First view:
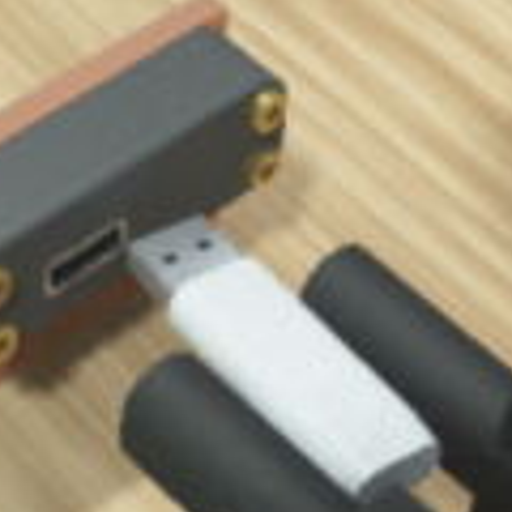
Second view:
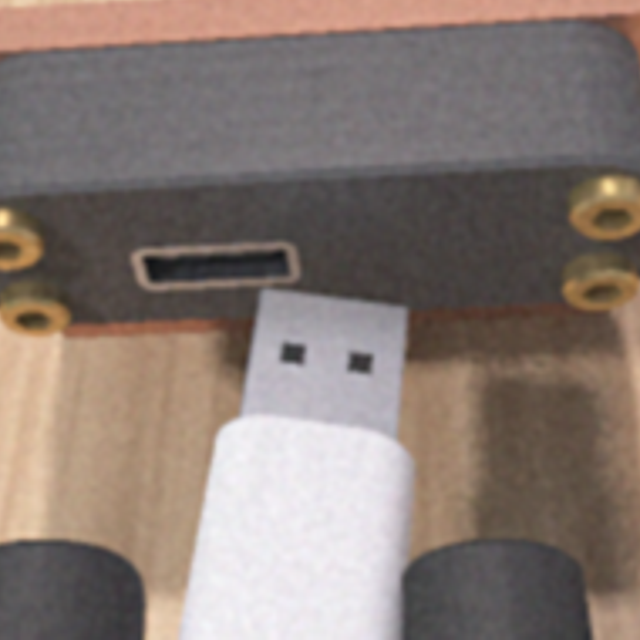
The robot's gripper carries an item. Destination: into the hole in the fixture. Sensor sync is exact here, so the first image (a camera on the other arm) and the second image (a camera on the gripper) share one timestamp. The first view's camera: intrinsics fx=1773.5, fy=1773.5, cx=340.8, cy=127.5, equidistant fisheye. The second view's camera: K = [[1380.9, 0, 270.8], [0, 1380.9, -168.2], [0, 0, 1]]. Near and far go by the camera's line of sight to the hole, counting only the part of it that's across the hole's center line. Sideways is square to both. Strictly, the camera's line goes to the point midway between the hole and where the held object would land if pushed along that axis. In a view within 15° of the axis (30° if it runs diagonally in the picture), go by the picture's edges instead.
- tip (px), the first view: (164, 240)
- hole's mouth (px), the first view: (85, 257)
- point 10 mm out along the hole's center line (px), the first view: (133, 301)
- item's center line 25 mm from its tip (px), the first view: (270, 349)
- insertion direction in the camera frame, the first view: [-0.70, -0.55, 0.45]
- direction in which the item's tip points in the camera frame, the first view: [-0.60, -0.52, 0.60]
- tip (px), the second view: (334, 312)
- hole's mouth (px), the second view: (216, 266)
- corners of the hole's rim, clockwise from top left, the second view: (140, 254), (286, 247), (291, 277), (149, 284)
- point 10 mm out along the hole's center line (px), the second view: (213, 379)
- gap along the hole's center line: 5 mm
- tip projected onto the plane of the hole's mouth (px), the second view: (332, 258)
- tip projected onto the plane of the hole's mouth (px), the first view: (140, 220)
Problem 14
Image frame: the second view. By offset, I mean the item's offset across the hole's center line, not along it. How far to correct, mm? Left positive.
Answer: 10 mm
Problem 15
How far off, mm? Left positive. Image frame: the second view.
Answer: -10 mm
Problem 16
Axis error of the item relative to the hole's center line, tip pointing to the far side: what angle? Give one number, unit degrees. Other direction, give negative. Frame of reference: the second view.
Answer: +7
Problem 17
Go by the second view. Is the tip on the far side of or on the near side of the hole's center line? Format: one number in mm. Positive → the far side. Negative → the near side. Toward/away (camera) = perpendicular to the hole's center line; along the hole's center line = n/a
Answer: -1
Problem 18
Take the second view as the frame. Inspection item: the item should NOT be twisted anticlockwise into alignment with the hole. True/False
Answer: False
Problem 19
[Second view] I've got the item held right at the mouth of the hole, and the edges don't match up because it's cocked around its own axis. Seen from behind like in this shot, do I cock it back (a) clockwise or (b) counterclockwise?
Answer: b
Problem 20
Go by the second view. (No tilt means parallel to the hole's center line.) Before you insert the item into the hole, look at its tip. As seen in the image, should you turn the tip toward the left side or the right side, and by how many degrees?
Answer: The left side, 9 degrees
